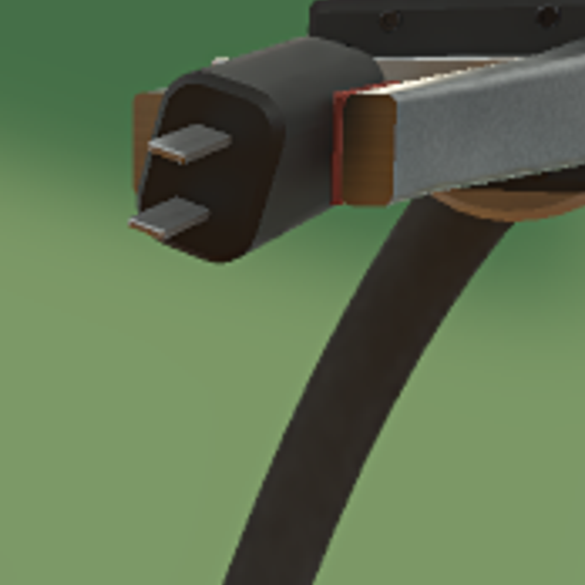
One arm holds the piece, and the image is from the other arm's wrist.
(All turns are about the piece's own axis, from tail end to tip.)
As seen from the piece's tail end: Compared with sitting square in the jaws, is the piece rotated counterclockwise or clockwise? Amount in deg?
17.6° counterclockwise
